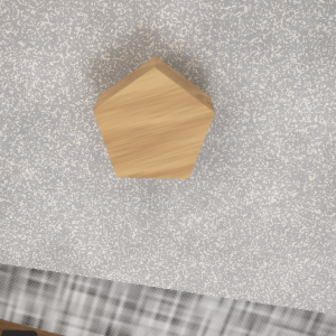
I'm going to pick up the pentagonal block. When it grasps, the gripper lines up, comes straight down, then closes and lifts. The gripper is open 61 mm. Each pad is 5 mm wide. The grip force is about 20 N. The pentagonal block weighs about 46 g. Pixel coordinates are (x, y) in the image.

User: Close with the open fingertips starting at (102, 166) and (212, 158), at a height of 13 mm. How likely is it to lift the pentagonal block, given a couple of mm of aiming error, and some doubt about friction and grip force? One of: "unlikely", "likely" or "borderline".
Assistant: likely
